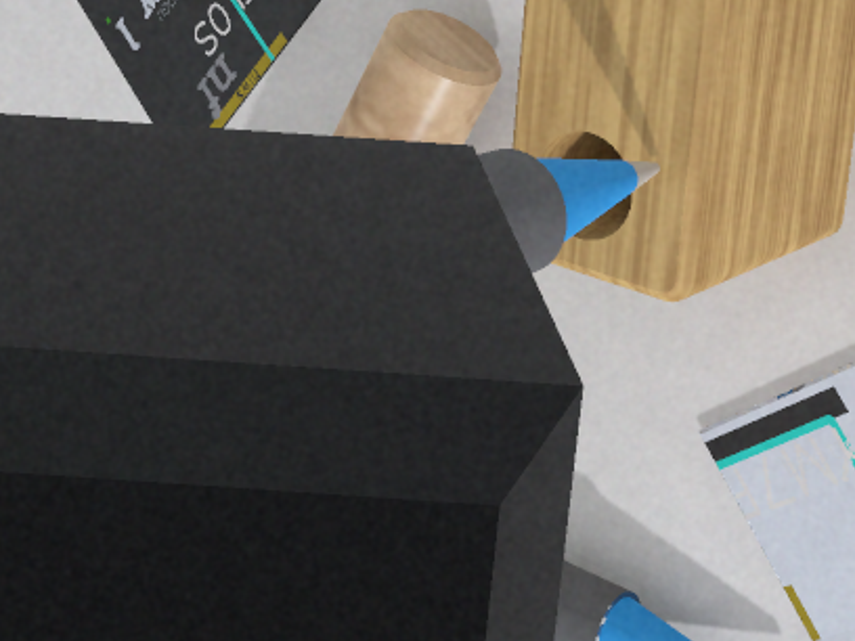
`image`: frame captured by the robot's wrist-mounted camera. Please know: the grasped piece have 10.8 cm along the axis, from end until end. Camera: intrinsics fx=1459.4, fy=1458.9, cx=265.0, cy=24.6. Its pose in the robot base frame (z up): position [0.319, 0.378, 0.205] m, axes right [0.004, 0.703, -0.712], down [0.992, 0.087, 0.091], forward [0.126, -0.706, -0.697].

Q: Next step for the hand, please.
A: Shift the grasped piece 11.7 mm away from the camera. Then push it straight in.

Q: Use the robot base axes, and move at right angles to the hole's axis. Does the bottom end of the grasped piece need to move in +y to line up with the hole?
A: no

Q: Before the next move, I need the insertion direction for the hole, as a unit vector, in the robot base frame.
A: [0.00, 0.00, -1.00]

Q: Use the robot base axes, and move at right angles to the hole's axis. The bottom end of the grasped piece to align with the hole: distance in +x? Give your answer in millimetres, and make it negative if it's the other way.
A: +4.3

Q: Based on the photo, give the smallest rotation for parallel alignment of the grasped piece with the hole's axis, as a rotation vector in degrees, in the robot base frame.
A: [0, 0, 0]
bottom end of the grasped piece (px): [654, 167]
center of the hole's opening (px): [583, 185]
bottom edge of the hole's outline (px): [601, 239]
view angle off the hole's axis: 35 deg
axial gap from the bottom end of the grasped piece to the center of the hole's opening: 1.1 mm
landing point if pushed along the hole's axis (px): [659, 166]
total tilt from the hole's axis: 0 deg
